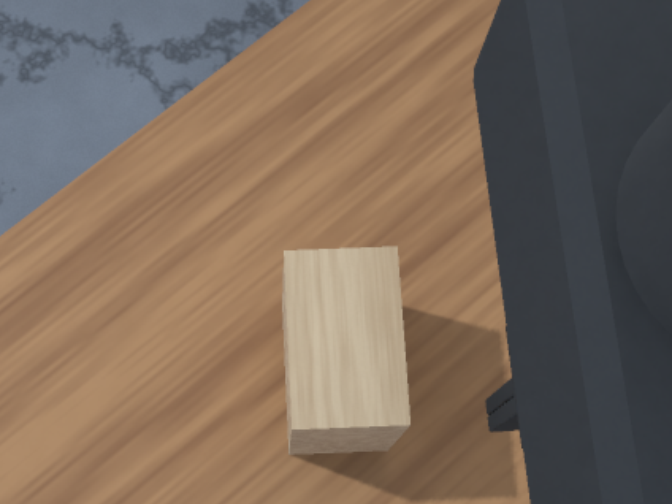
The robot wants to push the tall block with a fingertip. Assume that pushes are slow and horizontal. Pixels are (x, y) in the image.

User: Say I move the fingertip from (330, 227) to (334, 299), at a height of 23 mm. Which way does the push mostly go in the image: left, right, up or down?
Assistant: down

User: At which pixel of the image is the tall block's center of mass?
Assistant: (339, 357)

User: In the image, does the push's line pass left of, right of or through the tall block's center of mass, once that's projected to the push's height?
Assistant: Through it

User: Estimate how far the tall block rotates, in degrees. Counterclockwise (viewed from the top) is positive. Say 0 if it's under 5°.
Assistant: 0
